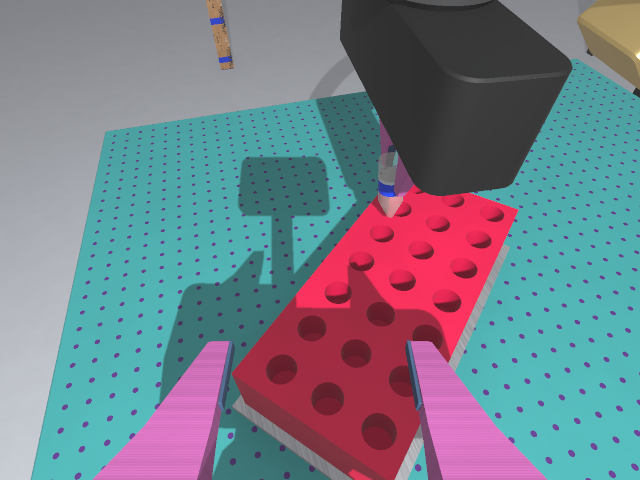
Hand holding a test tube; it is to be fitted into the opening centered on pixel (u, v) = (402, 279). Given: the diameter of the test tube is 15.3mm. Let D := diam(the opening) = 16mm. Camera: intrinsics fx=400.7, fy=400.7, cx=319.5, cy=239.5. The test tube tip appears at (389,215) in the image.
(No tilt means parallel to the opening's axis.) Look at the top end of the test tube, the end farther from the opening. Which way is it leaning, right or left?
Left
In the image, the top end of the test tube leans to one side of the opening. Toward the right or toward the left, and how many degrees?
Toward the left, 4°
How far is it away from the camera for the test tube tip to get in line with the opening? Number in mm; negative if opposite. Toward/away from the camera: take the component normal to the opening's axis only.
-41.9
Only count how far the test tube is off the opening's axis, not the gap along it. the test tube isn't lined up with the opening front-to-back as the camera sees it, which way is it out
back, away from the camera
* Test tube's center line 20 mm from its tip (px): (390,191)
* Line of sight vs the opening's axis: 38°
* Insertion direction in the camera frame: [0.03, 0.67, 0.74]
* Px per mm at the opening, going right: 1.7
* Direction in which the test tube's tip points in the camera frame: [0.10, 0.71, 0.70]
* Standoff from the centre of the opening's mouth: 10.6 mm
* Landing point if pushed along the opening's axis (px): (388,227)
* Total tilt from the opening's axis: 5°
